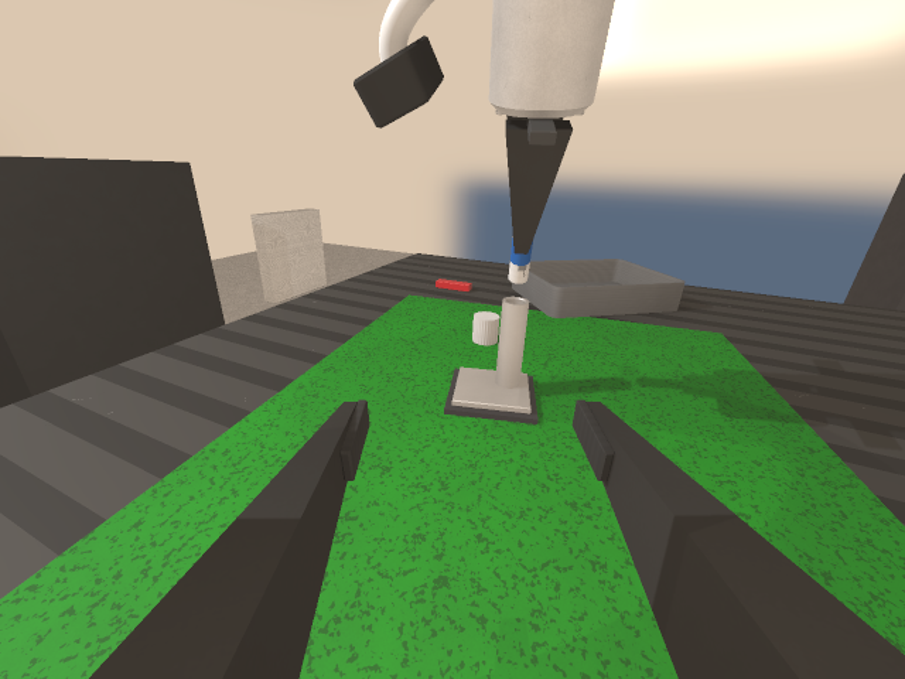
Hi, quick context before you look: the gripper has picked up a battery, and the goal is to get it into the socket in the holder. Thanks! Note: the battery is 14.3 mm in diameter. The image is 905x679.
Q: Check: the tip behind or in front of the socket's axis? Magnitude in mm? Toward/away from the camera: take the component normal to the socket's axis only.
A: Hard to tell from this view: somewhere between 13.0 mm in front and 2.0 mm behind. A closer look or another angle would help.

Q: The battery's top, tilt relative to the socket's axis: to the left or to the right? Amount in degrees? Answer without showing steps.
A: Right, 1.0°

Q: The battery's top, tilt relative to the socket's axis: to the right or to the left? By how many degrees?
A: Right, 1.0°

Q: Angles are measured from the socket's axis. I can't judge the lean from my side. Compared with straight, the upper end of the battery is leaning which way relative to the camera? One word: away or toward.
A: toward

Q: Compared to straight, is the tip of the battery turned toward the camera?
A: No
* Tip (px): [517, 278]
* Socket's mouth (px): [515, 300]
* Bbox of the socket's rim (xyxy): [506, 297, 525, 303]
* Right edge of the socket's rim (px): [525, 301]
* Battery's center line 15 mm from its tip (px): [520, 261]
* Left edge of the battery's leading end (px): [508, 277]
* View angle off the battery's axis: 55.3°
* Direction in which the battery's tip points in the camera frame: [0.03, 0.73, 0.68]
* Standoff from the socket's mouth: 17.6 mm
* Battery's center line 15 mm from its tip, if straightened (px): [520, 258]
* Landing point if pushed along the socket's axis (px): [515, 301]
